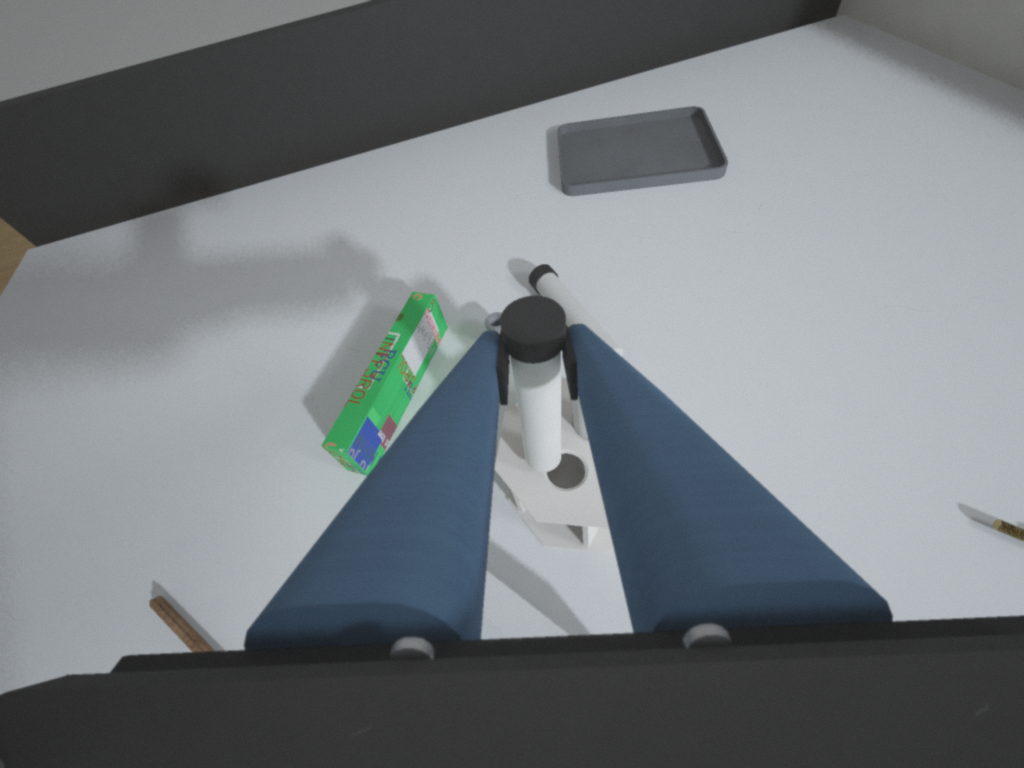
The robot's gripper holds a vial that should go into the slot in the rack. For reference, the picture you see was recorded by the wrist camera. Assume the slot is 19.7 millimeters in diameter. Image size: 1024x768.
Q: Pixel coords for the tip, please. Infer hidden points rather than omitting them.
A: [543, 456]
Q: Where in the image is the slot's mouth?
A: [565, 469]
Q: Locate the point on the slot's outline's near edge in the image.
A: [568, 488]
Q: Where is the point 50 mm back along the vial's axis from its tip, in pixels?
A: [539, 402]
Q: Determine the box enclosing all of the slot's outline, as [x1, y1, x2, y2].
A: [546, 451, 585, 488]
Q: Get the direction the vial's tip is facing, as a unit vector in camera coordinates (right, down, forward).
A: [0.09, 0.59, 0.80]
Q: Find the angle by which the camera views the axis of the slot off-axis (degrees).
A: 23.6 deg
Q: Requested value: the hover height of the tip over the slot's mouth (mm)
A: 5.0 mm
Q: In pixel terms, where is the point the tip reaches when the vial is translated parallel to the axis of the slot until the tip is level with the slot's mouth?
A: [544, 460]
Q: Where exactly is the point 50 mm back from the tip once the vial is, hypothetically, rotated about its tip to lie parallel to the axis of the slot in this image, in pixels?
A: [532, 404]
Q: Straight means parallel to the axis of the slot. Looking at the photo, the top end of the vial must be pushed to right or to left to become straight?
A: left
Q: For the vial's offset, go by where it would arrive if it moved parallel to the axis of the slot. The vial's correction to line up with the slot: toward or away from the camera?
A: Toward
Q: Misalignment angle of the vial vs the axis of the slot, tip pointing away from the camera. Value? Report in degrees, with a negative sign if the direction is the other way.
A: -0.7
